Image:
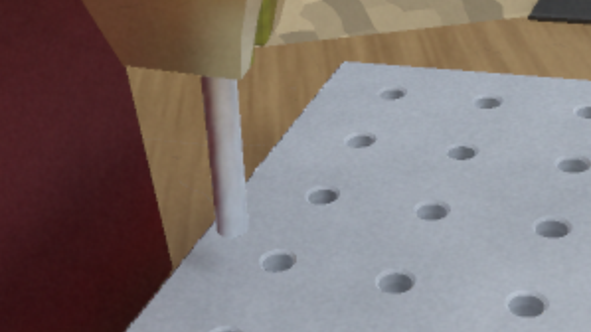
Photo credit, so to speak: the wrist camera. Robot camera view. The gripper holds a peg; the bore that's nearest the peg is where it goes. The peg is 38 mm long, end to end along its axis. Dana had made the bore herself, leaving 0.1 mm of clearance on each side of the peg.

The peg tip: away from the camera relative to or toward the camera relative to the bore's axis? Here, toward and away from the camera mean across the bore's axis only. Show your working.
Tip at (232, 232), bore at (277, 260)
Gap along the axis ≈ 7.2 mm
Pushed straight in, it lands at (240, 275)
Its miss has a component of 8.6 px toward the camera
Scale that way ≈ 4.34 px/mm
Offset = 8.6 / 4.34 = 2.0 mm
Final answer: Toward

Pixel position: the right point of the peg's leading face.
(243, 231)

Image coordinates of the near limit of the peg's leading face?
(233, 238)

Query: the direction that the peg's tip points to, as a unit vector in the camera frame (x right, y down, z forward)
[0.04, 0.79, 0.62]

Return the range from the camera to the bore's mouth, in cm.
12.5 cm

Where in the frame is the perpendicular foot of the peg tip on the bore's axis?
(271, 217)
